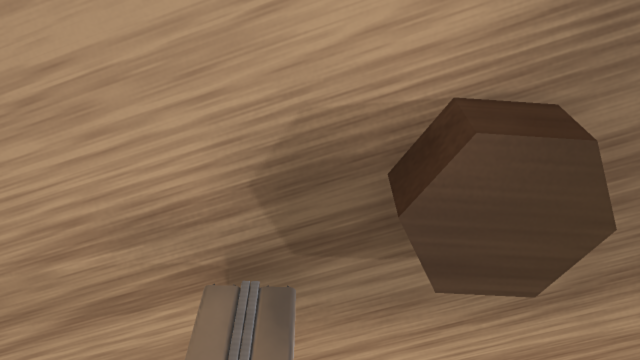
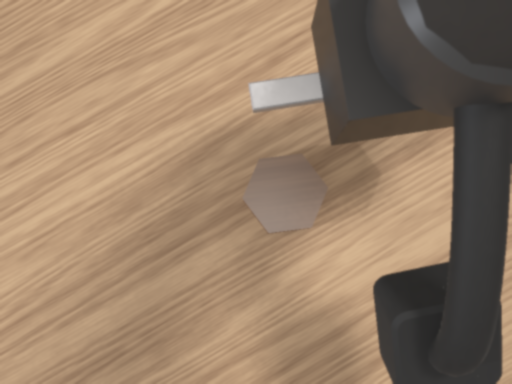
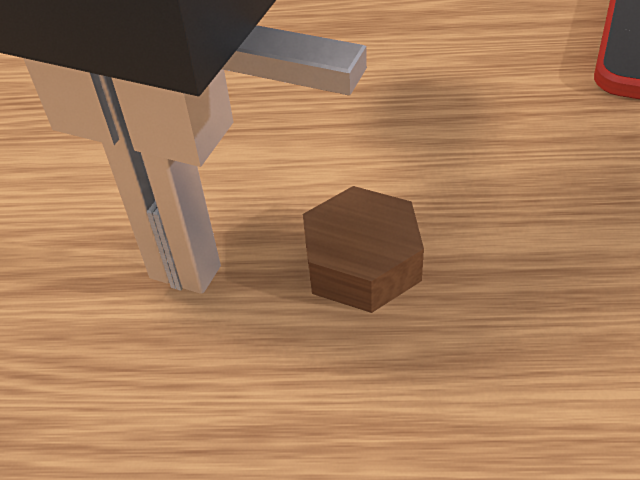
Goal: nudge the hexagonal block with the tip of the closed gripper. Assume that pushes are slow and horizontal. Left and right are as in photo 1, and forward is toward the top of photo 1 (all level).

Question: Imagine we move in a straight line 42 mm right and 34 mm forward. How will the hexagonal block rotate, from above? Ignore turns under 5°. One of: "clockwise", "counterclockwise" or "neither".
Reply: clockwise
